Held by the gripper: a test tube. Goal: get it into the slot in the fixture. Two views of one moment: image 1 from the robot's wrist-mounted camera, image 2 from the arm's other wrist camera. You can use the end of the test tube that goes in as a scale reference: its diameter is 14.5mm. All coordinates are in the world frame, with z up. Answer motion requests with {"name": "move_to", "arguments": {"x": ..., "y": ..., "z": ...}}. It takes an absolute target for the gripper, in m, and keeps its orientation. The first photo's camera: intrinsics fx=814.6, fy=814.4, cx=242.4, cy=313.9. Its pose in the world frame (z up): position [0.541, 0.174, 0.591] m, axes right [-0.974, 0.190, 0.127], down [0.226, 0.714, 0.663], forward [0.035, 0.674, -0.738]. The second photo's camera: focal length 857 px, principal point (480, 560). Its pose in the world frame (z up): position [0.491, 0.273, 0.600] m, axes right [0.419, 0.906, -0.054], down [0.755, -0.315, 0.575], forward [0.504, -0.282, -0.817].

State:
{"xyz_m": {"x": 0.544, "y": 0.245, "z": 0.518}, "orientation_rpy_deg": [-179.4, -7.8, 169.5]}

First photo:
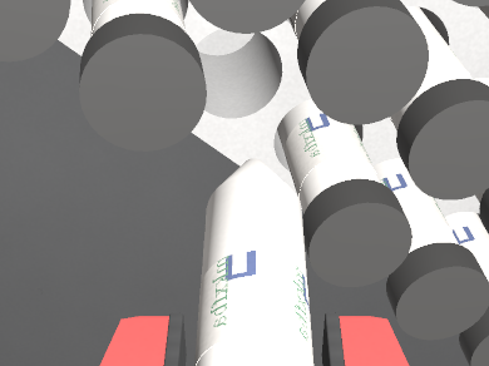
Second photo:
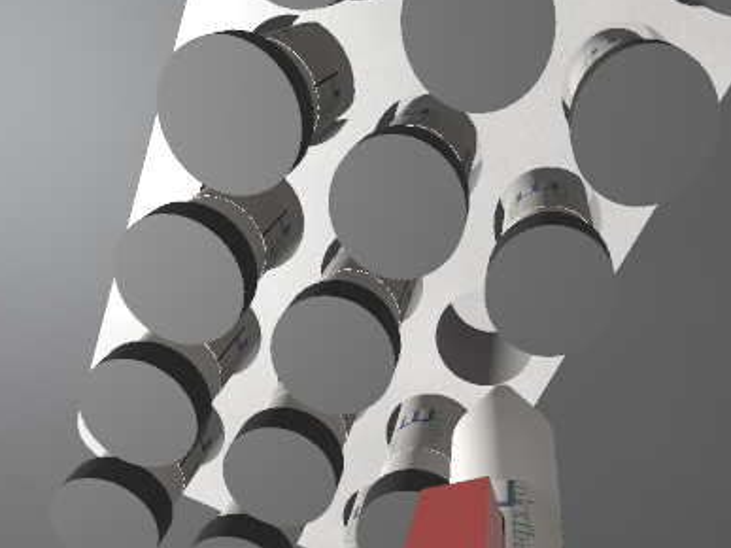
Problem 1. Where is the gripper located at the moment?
{"x": 0.544, "y": 0.245, "z": 0.518}
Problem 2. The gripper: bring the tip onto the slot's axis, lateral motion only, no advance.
{"name": "move_to", "arguments": {"x": 0.543, "y": 0.241, "z": 0.518}}
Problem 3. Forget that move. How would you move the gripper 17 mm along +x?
{"name": "move_to", "arguments": {"x": 0.561, "y": 0.245, "z": 0.518}}
